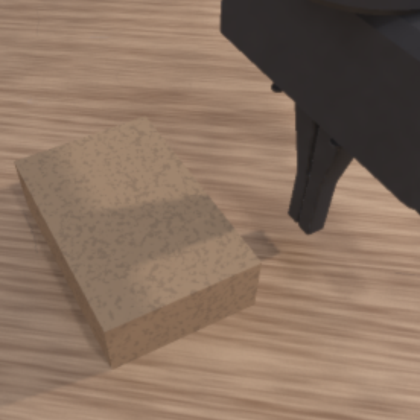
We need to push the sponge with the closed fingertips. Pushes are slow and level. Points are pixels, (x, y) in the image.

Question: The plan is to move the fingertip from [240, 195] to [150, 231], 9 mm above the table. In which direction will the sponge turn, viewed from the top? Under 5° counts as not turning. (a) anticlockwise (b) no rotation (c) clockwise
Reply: b
